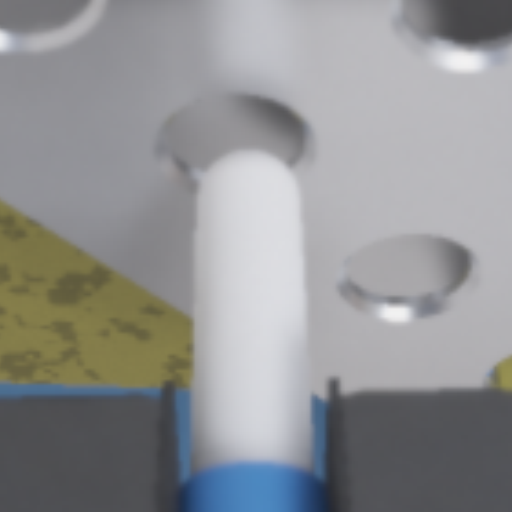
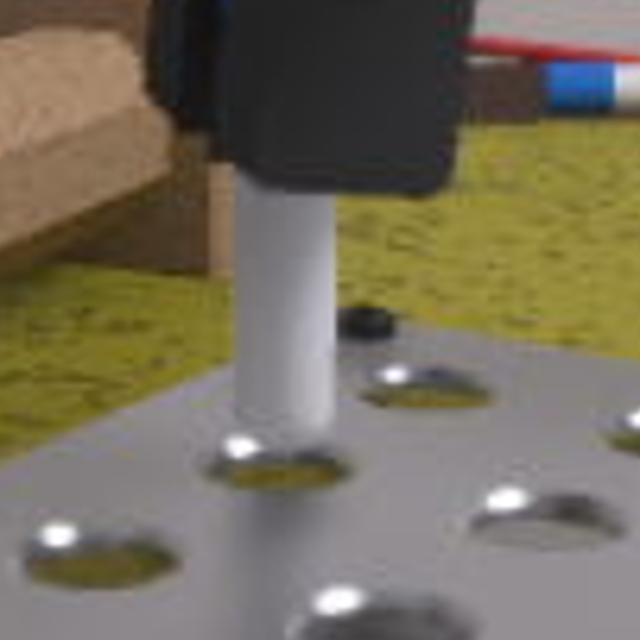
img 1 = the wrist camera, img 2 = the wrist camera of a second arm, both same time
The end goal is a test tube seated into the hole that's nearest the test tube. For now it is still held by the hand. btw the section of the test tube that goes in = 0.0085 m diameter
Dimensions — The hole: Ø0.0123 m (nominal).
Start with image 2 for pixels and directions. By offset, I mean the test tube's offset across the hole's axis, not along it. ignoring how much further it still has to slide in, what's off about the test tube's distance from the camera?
it's too close

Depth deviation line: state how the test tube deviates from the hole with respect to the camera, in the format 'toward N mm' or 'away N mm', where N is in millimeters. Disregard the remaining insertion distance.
toward 1.0 mm

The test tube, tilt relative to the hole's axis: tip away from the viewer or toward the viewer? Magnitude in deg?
0°
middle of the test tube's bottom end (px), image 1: (247, 162)
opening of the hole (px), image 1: (235, 149)
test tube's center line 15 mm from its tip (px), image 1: (250, 314)
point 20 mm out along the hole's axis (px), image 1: (236, 355)
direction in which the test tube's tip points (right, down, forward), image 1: [-0.02, -0.67, 0.74]
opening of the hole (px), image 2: (278, 464)
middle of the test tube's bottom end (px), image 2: (283, 451)
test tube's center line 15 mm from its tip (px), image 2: (283, 280)
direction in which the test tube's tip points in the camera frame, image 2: [-0.03, 0.96, 0.28]
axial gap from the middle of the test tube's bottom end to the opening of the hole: 1.5 mm
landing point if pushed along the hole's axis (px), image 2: (282, 468)
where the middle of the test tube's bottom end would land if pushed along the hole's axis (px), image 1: (247, 149)
